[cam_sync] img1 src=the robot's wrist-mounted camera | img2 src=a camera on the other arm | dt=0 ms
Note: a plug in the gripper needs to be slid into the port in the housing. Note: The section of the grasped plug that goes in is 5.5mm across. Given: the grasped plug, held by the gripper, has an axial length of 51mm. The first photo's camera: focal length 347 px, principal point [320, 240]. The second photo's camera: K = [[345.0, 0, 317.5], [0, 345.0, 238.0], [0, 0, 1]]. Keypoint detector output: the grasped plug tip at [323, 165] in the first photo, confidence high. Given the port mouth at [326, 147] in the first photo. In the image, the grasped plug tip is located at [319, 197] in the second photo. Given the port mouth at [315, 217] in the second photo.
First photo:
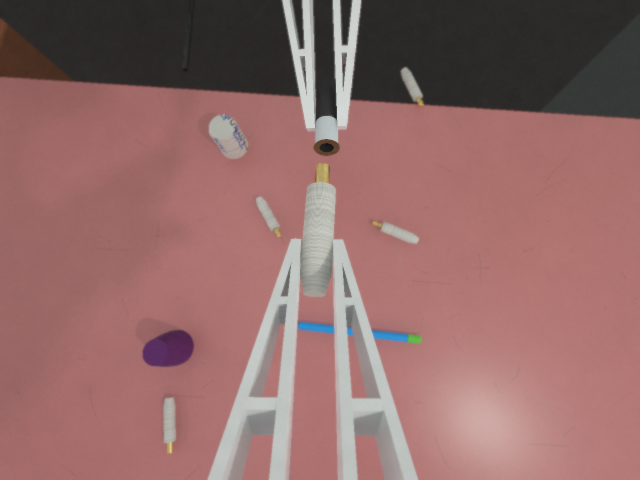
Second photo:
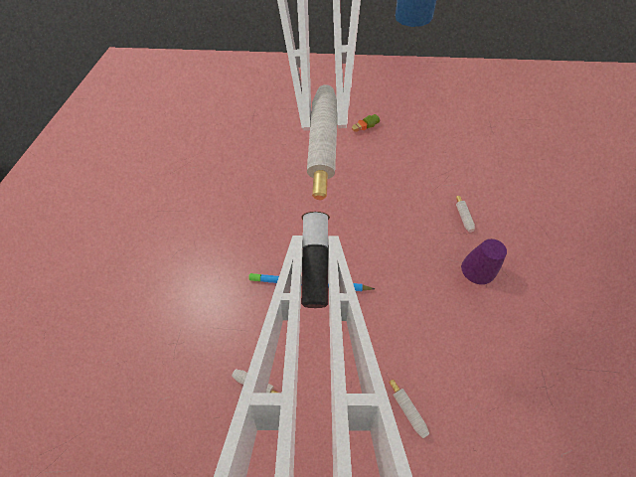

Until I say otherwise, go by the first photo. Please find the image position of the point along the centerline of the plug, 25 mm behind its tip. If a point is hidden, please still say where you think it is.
[319, 223]
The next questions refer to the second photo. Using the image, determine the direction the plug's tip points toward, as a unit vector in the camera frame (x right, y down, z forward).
[-0.06, 0.93, -0.35]
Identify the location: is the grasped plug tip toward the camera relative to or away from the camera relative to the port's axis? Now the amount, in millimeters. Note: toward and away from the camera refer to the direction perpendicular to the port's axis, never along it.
0 mm
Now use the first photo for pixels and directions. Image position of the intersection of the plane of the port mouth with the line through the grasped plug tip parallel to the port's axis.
[323, 148]
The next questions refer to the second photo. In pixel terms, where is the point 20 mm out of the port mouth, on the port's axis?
[316, 170]
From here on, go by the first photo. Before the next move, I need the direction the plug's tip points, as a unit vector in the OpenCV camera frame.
[0.06, -0.92, 0.39]
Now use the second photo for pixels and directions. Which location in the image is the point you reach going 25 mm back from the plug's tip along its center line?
[322, 142]
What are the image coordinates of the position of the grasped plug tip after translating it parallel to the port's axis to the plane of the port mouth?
[319, 217]
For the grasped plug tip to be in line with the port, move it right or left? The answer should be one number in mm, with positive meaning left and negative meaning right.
1
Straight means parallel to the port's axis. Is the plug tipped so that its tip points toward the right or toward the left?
Its tip points toward the left.
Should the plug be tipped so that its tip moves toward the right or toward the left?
Its tip should move toward the right.
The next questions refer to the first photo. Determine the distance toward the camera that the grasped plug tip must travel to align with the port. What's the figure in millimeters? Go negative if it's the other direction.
0
